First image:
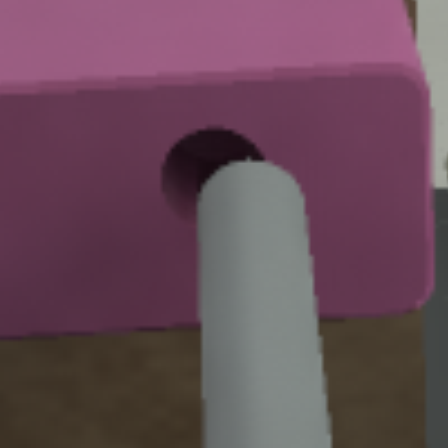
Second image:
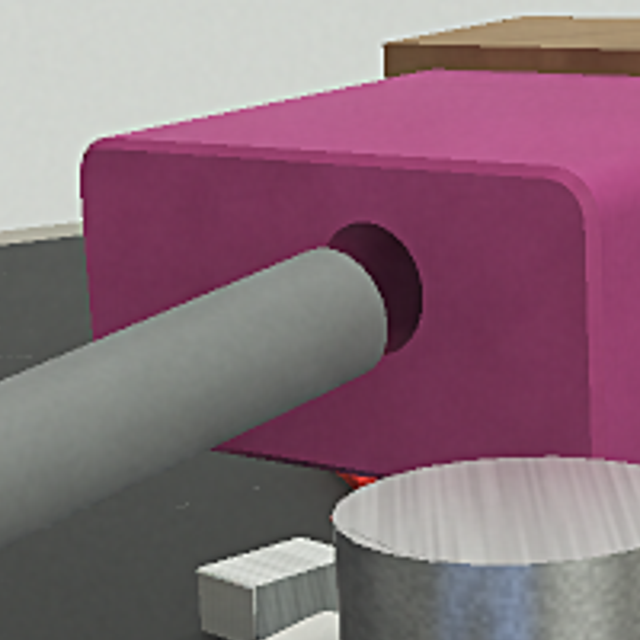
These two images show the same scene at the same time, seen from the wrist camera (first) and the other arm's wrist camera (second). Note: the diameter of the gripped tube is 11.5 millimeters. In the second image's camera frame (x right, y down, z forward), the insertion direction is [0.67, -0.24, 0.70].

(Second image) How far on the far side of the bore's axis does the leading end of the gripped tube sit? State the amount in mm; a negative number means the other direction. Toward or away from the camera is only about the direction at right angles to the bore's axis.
-3.6
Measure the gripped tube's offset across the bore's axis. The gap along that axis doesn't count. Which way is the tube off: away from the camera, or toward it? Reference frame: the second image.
toward
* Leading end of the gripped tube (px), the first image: (251, 209)
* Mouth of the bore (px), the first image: (215, 180)
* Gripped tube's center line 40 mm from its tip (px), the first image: (265, 408)
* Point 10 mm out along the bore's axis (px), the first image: (216, 214)
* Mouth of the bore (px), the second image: (369, 289)
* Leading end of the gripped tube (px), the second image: (334, 313)
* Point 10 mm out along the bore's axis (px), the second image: (295, 311)
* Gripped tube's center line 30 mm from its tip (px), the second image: (86, 426)
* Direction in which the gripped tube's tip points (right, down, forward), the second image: [0.66, -0.33, 0.67]
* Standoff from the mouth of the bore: 9.2 mm
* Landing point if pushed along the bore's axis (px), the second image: (402, 292)
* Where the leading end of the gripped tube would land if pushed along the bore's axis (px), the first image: (249, 178)
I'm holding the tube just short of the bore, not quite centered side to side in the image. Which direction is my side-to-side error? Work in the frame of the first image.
Rightward.
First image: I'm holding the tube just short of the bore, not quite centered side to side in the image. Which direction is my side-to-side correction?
Leftward.
